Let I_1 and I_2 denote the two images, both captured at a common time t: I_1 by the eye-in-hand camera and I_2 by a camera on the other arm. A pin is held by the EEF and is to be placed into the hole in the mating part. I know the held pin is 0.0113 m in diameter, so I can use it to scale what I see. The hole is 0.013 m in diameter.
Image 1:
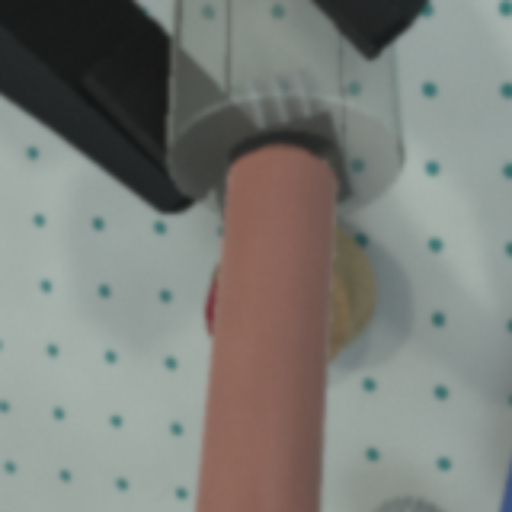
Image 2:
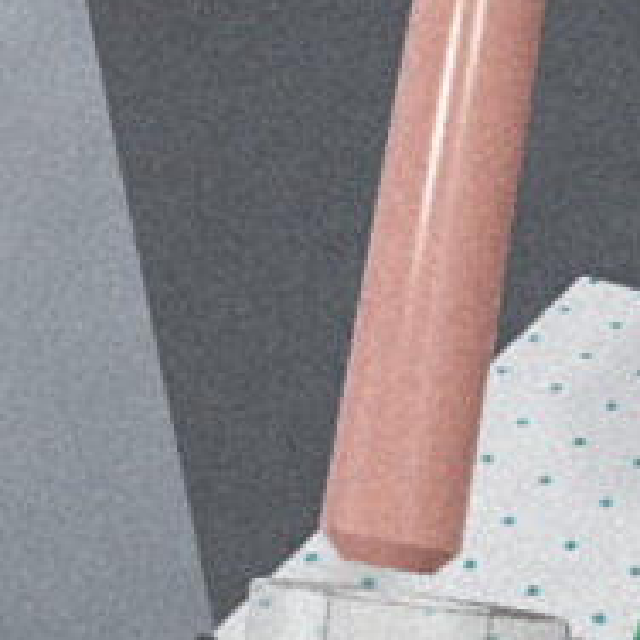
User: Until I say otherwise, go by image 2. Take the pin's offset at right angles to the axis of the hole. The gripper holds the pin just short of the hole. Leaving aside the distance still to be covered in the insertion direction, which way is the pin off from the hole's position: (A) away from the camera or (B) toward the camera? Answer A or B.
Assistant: B

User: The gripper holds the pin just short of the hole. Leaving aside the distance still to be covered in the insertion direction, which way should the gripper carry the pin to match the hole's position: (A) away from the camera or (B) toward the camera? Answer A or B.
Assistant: A

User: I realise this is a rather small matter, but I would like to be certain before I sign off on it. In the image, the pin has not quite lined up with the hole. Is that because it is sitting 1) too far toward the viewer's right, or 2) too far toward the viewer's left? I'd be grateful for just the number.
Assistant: 2

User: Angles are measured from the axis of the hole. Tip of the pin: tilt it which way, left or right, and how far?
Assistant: 3° to the right

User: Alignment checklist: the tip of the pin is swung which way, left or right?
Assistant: left

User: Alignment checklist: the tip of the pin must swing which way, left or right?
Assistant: right

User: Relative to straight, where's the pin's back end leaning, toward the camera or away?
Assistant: It's leaning toward the camera.

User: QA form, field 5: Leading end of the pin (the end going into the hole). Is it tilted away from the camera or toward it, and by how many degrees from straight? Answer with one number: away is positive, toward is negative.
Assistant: 3°
